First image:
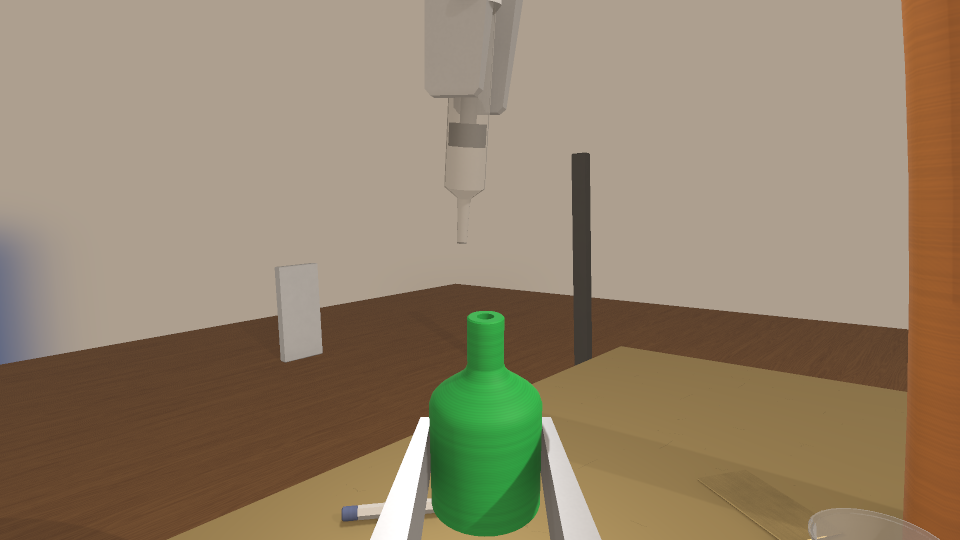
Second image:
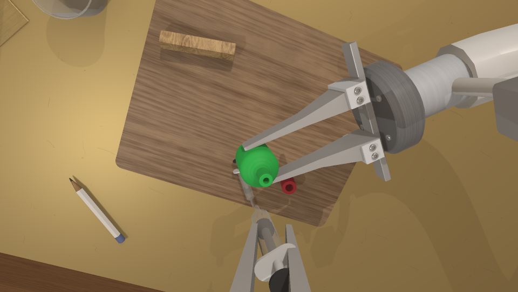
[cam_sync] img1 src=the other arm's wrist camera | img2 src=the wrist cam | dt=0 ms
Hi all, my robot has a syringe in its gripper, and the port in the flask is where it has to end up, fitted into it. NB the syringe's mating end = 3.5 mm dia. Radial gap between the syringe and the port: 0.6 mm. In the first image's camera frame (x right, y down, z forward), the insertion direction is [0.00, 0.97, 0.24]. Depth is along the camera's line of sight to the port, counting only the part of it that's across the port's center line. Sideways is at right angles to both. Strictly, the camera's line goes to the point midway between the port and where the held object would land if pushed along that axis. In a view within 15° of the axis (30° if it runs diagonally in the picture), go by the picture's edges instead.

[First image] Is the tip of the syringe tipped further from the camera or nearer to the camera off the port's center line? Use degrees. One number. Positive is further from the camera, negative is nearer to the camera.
0

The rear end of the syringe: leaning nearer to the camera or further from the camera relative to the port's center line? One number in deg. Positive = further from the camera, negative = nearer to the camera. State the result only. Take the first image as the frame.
0

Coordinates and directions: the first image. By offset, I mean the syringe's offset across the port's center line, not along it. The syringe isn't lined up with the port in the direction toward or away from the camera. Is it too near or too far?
Too far

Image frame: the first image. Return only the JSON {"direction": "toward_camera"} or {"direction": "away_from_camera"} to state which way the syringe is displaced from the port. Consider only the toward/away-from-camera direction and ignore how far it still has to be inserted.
{"direction": "away_from_camera"}

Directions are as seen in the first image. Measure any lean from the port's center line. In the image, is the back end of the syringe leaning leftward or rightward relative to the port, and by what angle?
Rightward, 4°

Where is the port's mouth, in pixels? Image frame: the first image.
(485, 316)

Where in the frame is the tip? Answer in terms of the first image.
(461, 243)

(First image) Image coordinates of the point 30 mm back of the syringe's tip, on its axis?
(467, 133)

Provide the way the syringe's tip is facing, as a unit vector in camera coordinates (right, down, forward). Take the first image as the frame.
[-0.06, 0.97, 0.24]

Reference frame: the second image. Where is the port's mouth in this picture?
(266, 180)

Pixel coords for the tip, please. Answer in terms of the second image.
(256, 207)

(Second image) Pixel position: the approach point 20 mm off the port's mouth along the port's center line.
(272, 192)

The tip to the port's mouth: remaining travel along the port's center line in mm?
17.0 mm

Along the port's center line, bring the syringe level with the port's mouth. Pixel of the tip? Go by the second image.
(252, 196)

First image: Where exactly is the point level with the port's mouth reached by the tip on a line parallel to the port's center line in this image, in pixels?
(462, 300)
